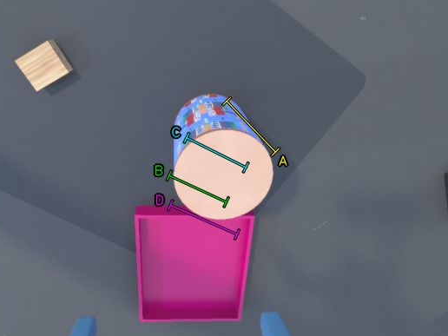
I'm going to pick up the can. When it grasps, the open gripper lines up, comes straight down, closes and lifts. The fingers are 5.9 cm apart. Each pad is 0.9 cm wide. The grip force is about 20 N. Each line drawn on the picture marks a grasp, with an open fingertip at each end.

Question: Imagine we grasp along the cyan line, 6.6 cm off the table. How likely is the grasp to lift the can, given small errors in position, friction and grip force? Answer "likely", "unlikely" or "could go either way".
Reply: unlikely
